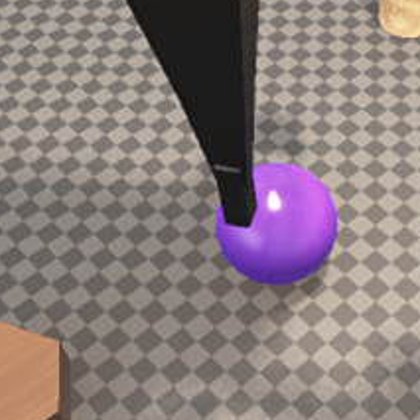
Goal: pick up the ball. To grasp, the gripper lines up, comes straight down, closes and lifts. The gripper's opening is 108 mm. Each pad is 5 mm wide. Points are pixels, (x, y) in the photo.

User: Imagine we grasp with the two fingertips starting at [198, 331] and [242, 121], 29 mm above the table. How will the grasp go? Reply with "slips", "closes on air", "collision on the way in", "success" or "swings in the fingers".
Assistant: slips
